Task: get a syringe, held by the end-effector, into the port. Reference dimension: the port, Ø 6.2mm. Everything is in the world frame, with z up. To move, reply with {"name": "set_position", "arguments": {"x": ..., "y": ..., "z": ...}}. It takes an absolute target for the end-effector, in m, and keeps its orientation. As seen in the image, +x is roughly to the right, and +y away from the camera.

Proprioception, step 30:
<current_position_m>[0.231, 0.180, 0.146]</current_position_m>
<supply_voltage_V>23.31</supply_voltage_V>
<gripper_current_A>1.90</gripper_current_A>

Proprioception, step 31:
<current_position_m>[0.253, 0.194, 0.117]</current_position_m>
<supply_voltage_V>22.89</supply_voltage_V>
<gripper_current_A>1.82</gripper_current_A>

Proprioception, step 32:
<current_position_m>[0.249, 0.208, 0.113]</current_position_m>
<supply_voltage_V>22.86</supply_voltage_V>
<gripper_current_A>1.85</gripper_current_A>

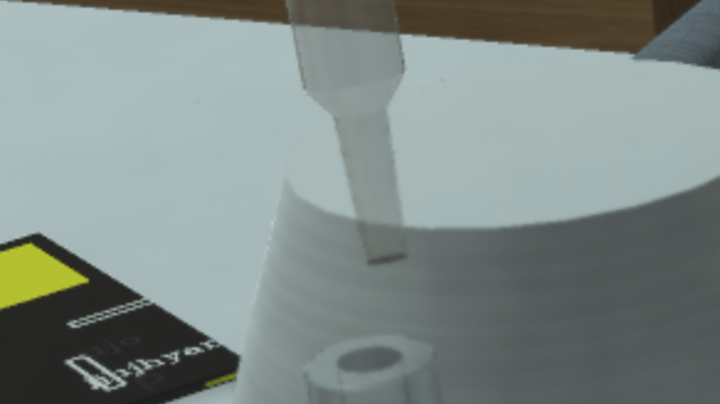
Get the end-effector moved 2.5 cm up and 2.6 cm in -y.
{"name": "set_position", "arguments": {"x": 0.249, "y": 0.182, "z": 0.138}}
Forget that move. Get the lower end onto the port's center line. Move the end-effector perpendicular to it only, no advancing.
{"name": "set_position", "arguments": {"x": 0.246, "y": 0.207, "z": 0.113}}
